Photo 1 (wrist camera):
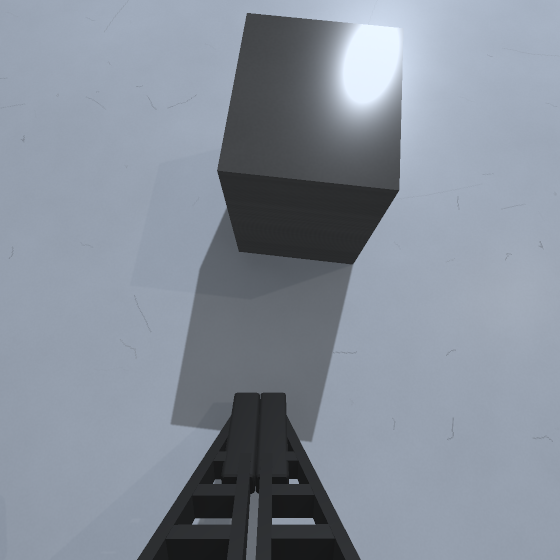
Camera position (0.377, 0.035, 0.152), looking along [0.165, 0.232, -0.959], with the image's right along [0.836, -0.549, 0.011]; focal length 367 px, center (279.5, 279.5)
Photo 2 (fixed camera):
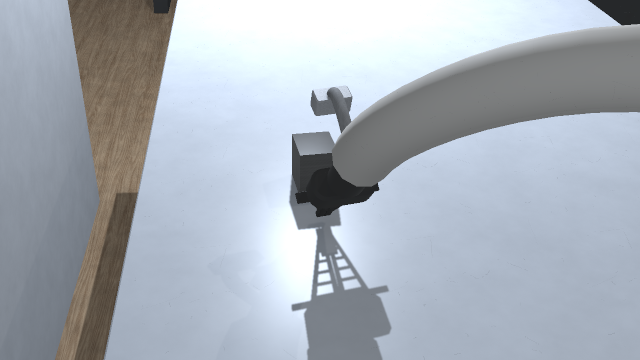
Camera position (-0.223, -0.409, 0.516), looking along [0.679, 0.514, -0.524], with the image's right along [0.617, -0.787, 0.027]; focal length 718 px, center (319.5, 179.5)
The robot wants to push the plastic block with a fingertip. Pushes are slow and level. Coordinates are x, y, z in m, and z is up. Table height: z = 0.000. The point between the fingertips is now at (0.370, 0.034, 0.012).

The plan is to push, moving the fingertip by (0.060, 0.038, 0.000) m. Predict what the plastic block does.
It slides, and turns counterclockwise by about 10° (seen from above).

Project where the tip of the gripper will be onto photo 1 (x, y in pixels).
(333, 237)

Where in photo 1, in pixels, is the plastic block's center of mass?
(308, 157)

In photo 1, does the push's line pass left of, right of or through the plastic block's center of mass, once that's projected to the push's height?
Right of it

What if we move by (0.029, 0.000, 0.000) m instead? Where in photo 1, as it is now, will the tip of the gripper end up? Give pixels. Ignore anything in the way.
(325, 354)

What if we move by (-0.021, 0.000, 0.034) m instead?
(187, 450)

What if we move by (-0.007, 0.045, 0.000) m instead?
(182, 308)
